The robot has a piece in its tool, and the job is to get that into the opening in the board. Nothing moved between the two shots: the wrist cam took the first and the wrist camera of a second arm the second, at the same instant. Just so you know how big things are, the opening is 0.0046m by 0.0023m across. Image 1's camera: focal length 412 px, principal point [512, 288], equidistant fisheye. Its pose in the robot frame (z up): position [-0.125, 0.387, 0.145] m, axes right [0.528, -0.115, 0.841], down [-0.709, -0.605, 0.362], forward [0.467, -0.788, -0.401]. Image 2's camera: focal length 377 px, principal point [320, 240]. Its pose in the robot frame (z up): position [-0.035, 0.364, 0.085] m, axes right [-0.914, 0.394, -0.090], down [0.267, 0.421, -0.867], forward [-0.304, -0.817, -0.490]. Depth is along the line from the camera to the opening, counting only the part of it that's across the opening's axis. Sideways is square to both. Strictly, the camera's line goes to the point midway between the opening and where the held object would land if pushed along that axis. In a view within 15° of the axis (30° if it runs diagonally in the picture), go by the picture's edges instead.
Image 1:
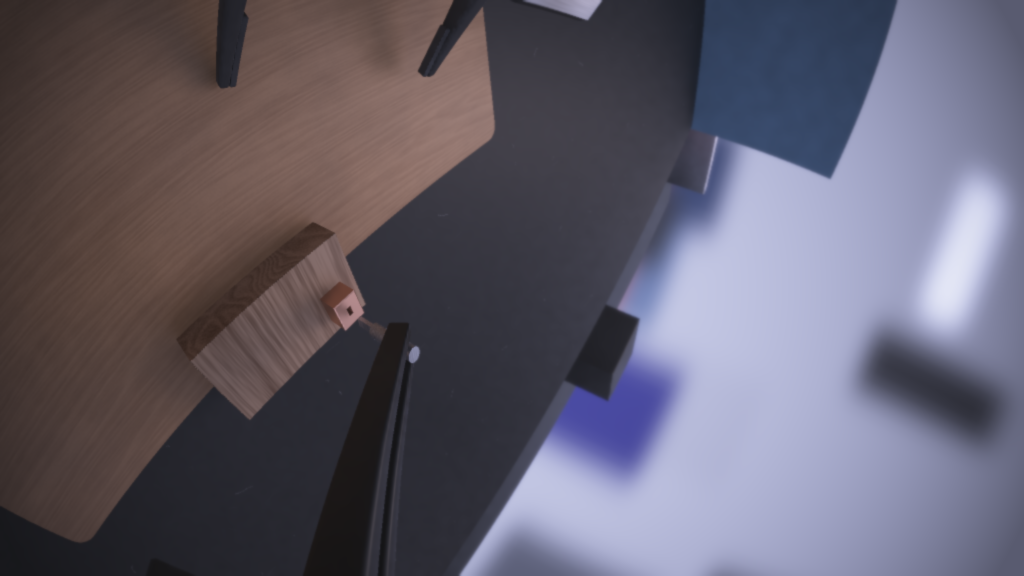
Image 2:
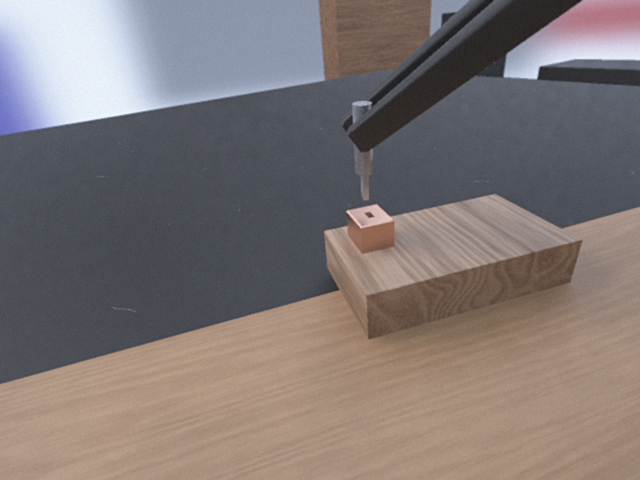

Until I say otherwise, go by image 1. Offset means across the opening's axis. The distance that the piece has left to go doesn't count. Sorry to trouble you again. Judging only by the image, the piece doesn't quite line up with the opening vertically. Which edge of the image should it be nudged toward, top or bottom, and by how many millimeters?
Top, 1 mm

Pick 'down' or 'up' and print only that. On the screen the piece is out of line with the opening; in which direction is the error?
down

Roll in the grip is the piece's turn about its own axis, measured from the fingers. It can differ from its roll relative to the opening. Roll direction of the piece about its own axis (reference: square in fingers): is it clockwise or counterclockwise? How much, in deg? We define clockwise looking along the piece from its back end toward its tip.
0 deg

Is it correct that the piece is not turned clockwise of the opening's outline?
No

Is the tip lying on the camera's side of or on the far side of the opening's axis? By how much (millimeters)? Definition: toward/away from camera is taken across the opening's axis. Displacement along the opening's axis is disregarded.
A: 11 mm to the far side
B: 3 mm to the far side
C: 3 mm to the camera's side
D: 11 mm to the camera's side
B

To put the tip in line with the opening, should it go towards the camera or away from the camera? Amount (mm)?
towards, 3 mm
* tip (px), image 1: [360, 321]
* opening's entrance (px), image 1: [350, 310]
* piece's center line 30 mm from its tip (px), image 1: [412, 353]
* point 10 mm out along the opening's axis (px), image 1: [365, 320]
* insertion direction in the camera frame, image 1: [-0.84, -0.36, 0.40]
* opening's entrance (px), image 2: [369, 214]
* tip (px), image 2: [365, 197]
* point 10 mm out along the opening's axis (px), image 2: [368, 187]
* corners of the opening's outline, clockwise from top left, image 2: [363, 212], [370, 211], [375, 216], [369, 218]
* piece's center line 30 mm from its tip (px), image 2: [362, 106]
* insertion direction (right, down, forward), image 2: [0.09, 0.87, 0.49]
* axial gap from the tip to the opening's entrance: 5 mm
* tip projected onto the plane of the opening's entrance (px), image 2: [365, 210]
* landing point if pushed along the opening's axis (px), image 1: [352, 316]
